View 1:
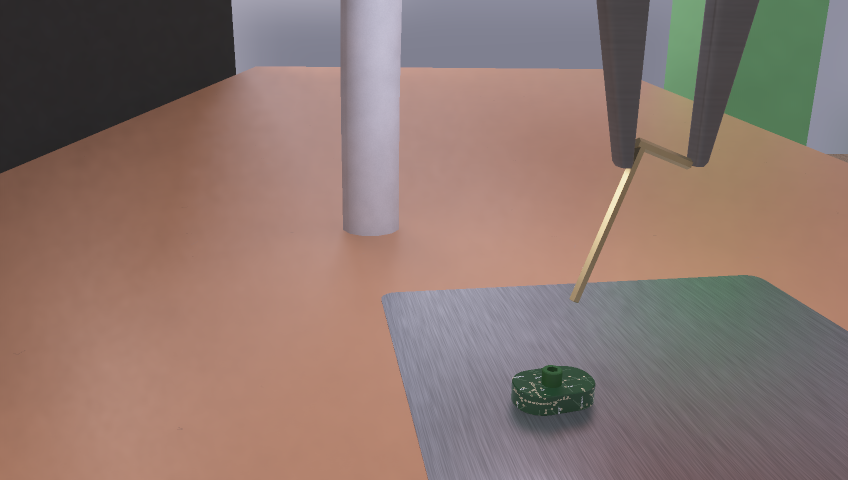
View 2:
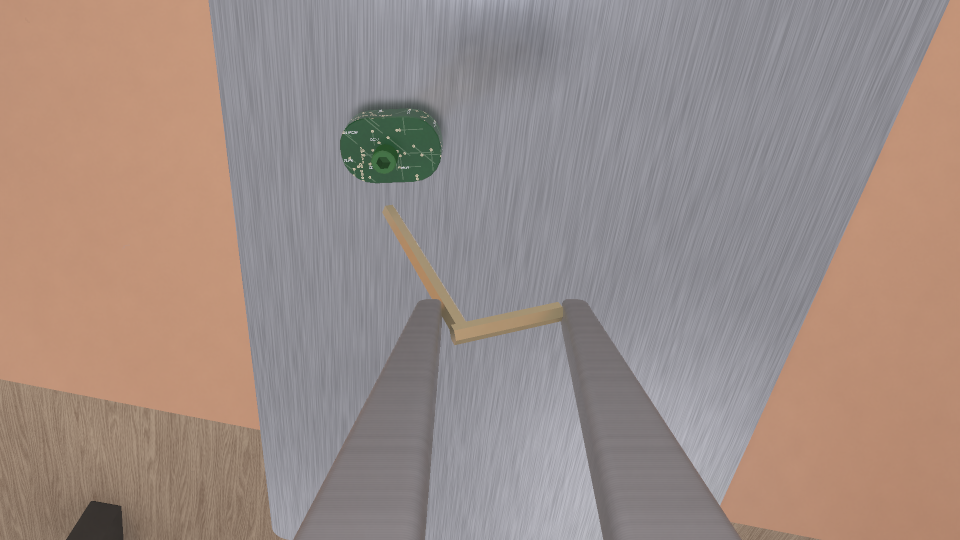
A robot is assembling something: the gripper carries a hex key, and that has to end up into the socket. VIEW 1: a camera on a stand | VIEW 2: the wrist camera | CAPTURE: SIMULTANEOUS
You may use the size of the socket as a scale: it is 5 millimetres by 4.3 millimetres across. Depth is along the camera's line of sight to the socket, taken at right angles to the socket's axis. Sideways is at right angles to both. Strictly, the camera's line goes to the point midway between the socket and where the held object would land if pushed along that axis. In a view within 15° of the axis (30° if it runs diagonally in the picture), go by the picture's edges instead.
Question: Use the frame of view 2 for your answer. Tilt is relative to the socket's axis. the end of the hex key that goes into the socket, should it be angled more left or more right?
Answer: right
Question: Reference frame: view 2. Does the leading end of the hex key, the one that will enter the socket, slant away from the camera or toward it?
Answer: away
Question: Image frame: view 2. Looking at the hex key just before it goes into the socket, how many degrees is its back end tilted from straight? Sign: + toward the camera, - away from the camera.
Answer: +10°
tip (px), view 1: (573, 300)
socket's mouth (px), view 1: (552, 369)
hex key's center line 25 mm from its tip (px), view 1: (598, 244)
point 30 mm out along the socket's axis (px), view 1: (556, 302)
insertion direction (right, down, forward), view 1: [-0.01, 0.95, 0.30]
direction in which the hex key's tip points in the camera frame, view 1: [-0.36, 0.92, 0.16]
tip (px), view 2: (389, 210)
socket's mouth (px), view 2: (383, 162)
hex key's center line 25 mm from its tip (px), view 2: (410, 247)
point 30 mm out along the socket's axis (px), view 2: (368, 201)
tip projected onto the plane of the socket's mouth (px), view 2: (402, 169)
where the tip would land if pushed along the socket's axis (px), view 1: (568, 370)
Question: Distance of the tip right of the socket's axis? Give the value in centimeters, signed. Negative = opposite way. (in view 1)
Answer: +0.67
